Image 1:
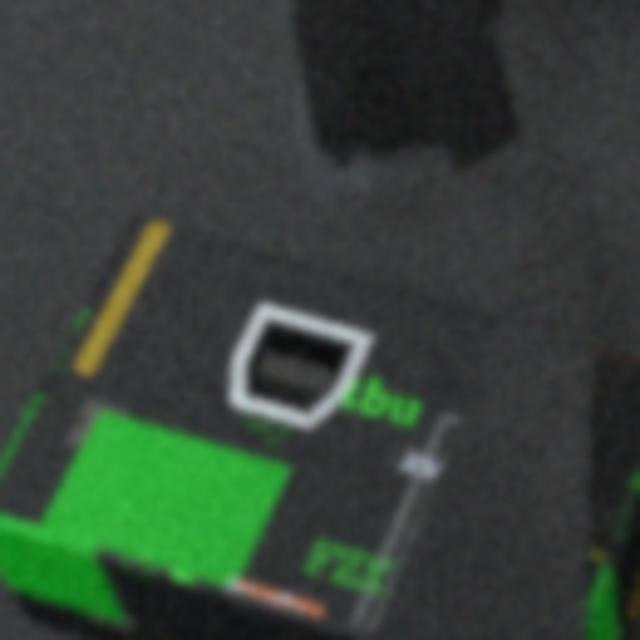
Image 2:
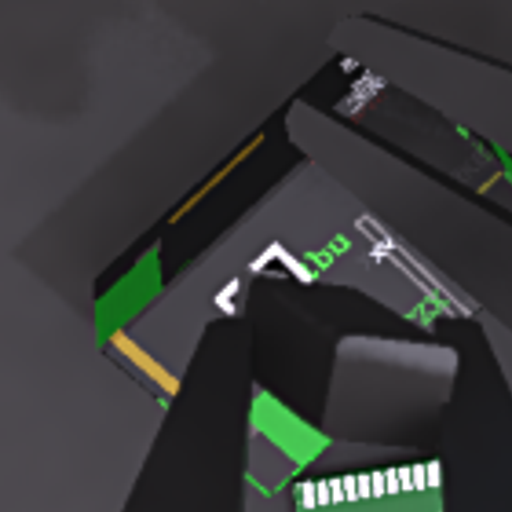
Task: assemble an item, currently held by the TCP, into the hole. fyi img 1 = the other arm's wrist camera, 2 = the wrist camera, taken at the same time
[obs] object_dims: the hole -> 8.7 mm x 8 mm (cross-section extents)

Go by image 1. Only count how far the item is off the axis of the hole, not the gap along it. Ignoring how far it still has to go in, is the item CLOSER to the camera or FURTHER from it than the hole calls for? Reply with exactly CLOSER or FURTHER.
FURTHER
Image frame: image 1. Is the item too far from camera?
Yes
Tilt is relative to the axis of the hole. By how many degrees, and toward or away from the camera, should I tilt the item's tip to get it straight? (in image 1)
10 degrees, toward the camera.
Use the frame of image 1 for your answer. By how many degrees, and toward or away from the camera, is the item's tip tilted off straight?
10 degrees, away from the camera.
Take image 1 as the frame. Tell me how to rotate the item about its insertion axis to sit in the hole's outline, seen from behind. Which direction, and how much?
Clockwise, 33 degrees
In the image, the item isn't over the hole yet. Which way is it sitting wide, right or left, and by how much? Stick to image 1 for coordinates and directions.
Right, 8.5 mm
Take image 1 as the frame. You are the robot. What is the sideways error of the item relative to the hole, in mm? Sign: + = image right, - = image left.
+8.5 mm
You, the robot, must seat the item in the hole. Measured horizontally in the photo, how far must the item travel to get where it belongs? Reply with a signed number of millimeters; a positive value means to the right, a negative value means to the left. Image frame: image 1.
-8.5 mm
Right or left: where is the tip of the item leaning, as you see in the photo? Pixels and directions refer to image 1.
left
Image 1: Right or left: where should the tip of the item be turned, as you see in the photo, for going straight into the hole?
right
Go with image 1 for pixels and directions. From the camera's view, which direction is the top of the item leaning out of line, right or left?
Right
